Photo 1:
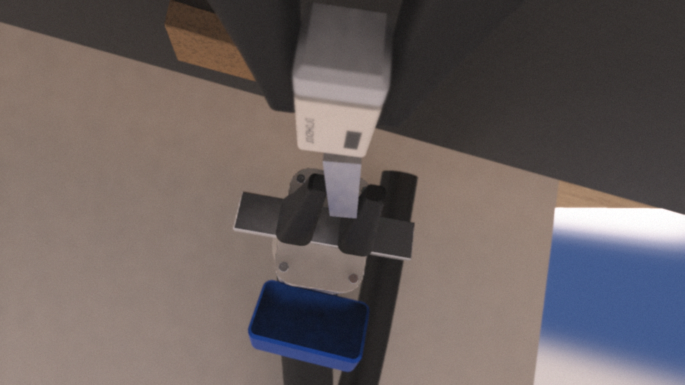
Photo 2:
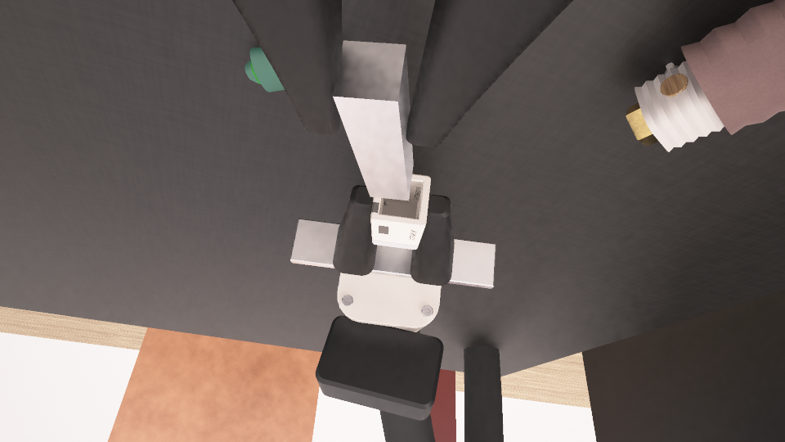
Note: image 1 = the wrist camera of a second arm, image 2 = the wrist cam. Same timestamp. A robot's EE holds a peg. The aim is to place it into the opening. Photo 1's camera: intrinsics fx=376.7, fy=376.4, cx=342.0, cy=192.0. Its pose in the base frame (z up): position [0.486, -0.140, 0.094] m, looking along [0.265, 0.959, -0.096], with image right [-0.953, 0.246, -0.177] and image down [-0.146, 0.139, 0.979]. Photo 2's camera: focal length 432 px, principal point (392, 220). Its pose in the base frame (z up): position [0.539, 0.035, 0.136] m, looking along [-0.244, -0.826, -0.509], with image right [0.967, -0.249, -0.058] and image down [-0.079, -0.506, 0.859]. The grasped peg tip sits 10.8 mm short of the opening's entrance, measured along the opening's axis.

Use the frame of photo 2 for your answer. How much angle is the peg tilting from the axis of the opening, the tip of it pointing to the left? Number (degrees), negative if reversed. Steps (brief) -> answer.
Tip at (391, 180)
30 mm back along its center line: (380, 121)
If it were straight, that would be at (396, 117)
The difference has a component of 15.8 px to the left
At about 5.43 px/mm, that's 15.8 / 5.43 = 2.9 mm
Its tail end leans asin(2.9 / 30) = 6° that way, so its tip points to the right
Answer: -6

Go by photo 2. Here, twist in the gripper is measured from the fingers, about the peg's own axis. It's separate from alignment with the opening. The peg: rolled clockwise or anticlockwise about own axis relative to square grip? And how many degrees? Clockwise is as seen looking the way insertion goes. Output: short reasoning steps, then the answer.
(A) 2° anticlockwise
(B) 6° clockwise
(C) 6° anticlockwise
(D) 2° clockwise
Across its tip, its midline runs from (372, 178) to (411, 182)
Square in the fingers, that would run from (372, 179) to (411, 181)
So it's rolled about 2° clockwise
Answer: D

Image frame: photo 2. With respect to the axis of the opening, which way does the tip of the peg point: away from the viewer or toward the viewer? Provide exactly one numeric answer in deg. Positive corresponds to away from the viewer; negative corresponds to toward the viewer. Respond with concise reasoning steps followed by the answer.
If it were straight, the peg would be seen about 23° from end-on
It's seen about 21° from end-on
Its tail end leans 23 - 21 = 2° toward the viewer, so its tip points away from the viewer
Answer: 2

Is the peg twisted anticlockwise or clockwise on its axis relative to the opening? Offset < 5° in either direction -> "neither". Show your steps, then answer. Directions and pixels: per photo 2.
Across its tip, its midline runs from (372, 178) to (411, 182)
Matched to the opening, that would run from (372, 178) to (411, 182)
So it's rolled about 0°
Answer: neither

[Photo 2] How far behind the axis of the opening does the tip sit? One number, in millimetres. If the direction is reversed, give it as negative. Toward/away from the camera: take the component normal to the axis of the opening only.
0.1
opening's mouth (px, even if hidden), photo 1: (335, 123)
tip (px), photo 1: (343, 145)
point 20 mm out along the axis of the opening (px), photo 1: (330, 158)
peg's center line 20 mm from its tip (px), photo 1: (344, 176)
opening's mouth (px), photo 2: (401, 197)
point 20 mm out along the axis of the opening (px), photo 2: (405, 166)
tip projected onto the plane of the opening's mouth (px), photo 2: (390, 195)
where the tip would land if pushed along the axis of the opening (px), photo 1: (347, 125)

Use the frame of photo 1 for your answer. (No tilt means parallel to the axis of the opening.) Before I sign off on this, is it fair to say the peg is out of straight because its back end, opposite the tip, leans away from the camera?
No

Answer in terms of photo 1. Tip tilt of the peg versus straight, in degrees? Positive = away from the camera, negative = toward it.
+2°
